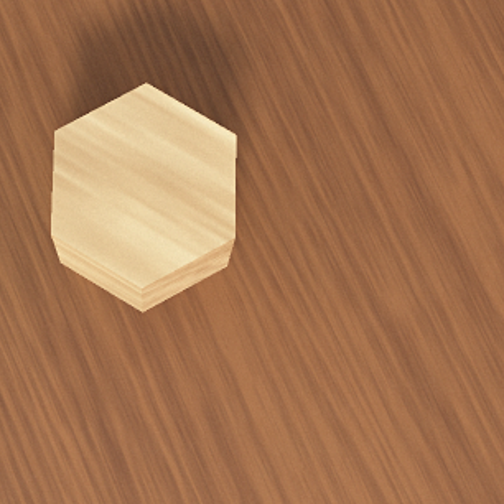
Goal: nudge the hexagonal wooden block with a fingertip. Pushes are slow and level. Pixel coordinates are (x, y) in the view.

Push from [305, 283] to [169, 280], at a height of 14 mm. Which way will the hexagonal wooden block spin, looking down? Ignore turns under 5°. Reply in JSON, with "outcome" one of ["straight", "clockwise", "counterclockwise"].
{"outcome": "clockwise"}
